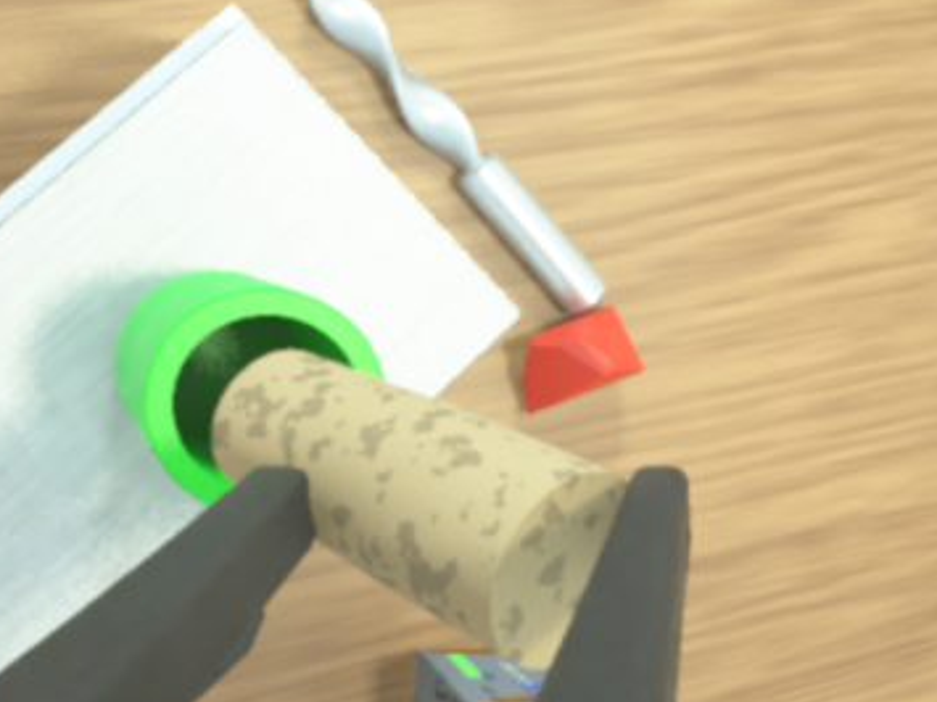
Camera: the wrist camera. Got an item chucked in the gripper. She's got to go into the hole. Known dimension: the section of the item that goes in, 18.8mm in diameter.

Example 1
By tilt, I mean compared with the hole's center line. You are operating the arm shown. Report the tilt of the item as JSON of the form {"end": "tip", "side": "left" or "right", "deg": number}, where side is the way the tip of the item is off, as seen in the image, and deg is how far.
{"end": "tip", "side": "left", "deg": 29}

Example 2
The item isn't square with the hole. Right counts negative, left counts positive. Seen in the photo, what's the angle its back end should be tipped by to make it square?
29°

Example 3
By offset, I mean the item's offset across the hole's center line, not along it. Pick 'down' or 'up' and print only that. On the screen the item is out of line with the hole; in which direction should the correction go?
up

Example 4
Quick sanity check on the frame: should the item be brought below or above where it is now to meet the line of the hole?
Above

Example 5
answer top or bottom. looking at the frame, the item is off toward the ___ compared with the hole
bottom

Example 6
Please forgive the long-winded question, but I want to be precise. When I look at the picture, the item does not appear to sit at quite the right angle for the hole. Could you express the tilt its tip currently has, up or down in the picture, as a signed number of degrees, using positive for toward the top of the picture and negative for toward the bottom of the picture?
+15°
